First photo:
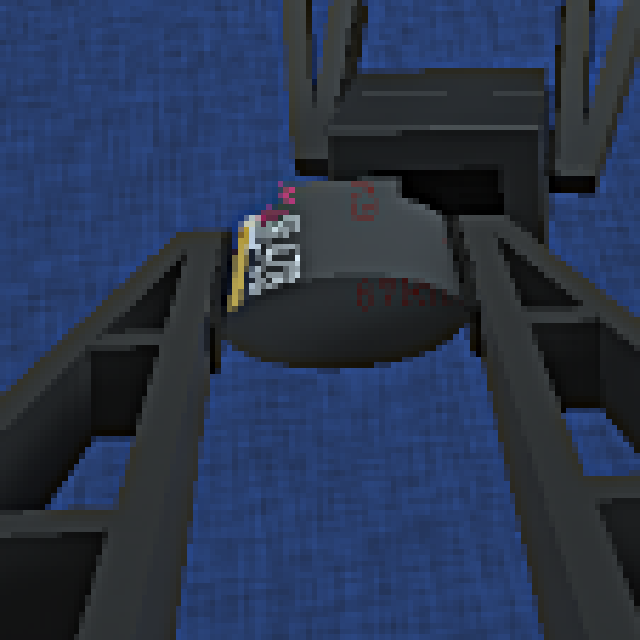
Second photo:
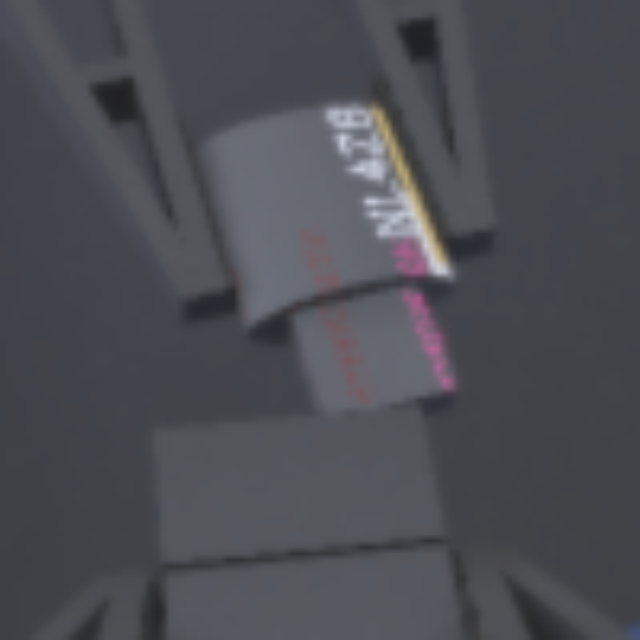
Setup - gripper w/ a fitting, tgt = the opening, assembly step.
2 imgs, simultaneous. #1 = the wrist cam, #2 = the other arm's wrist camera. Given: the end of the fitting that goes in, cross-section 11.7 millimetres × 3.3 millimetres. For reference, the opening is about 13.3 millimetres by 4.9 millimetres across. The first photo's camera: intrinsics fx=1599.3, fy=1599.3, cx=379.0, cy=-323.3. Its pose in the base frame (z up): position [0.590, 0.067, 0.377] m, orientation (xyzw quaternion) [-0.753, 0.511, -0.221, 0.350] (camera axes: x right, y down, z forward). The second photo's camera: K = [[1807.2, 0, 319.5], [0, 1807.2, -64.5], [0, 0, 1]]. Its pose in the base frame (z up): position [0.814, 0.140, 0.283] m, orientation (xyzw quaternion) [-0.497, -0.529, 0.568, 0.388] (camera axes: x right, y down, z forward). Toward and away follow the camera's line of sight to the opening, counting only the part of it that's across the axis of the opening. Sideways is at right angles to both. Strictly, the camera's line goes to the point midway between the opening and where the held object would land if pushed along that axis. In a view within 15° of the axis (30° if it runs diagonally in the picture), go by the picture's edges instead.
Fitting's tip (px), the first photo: (339, 196)
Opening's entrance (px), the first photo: (436, 193)
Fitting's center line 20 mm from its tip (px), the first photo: (342, 269)
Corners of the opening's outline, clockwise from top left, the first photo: (369, 169), (501, 167), (504, 216), (372, 218)
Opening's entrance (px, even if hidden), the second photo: (285, 457)
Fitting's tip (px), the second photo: (392, 414)
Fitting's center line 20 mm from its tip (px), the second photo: (324, 231)
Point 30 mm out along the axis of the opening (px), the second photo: (251, 179)
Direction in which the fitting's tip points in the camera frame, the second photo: [0.29, 0.66, -0.69]
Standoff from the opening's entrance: 3 mm
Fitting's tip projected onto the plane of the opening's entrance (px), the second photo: (397, 442)
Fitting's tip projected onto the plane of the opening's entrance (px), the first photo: (343, 187)
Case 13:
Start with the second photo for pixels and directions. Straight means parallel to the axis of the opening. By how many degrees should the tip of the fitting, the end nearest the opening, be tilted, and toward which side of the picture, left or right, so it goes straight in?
9.4° to the left
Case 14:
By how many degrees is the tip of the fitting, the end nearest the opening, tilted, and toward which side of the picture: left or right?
9.4° to the right
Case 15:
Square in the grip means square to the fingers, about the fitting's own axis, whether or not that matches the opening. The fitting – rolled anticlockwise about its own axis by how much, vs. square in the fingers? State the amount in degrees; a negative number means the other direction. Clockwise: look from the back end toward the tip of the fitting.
0.0
